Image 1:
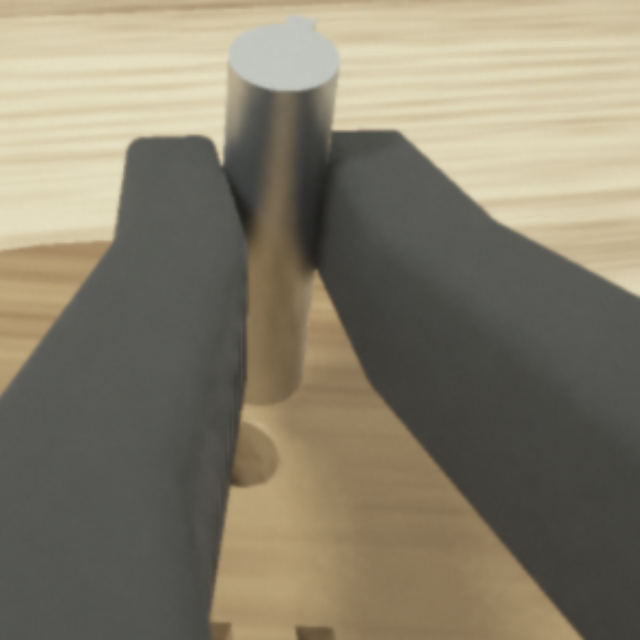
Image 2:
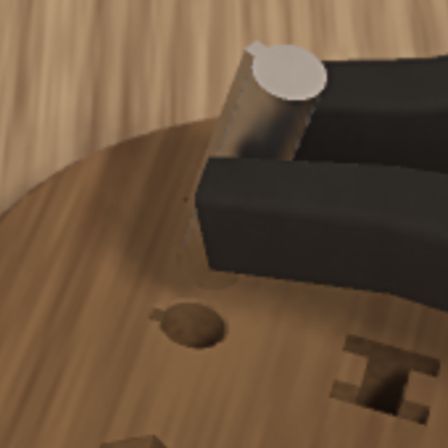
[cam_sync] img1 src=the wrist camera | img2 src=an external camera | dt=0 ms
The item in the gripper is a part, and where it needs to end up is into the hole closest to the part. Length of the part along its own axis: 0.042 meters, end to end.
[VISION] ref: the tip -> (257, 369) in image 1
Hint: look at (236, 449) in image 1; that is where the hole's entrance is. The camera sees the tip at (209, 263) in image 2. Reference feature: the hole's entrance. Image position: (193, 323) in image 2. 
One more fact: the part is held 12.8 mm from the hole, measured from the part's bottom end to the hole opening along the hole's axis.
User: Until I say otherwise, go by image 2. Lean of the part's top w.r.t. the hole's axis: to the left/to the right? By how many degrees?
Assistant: 5° right

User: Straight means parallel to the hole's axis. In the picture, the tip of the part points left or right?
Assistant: left

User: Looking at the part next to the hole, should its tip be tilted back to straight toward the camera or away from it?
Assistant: Its tip should be tilted back toward the camera.

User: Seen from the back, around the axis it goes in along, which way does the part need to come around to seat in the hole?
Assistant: Counterclockwise

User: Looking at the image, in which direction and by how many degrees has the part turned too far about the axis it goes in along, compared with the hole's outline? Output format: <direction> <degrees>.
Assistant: clockwise 23
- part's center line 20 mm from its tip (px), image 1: (268, 238)
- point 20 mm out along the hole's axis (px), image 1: (269, 320)
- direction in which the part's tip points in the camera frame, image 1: [0.03, 0.78, 0.63]
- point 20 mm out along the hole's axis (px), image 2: (219, 228)
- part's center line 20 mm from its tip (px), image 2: (244, 179)
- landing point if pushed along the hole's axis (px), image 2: (193, 322)
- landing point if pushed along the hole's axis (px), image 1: (236, 449)
